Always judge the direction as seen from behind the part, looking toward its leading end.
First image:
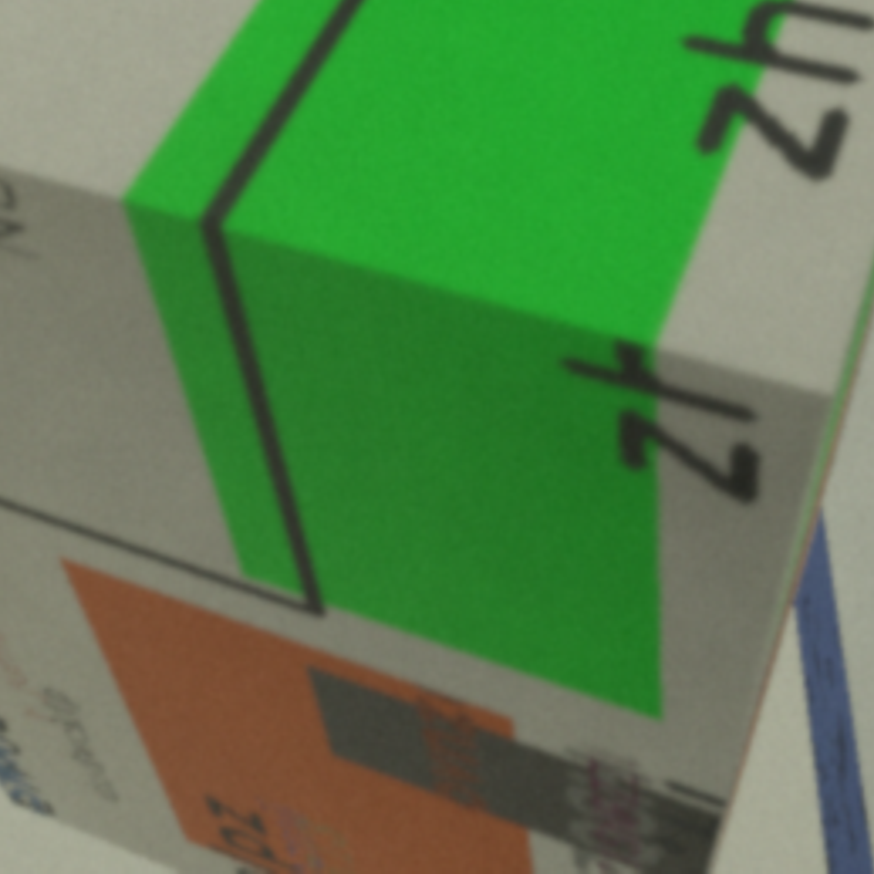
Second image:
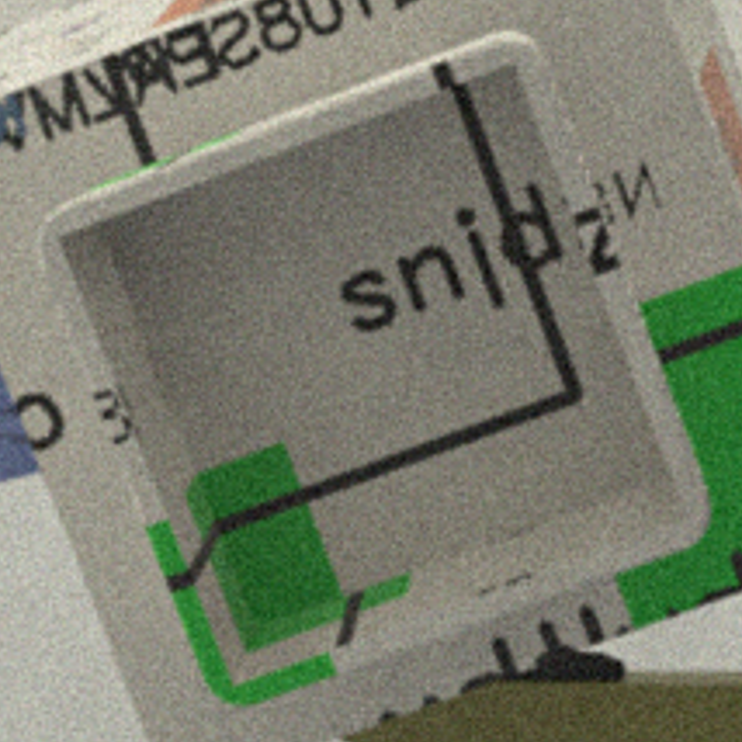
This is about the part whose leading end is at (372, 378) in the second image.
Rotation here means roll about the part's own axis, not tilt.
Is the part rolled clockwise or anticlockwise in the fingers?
clockwise
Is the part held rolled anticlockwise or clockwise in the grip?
clockwise
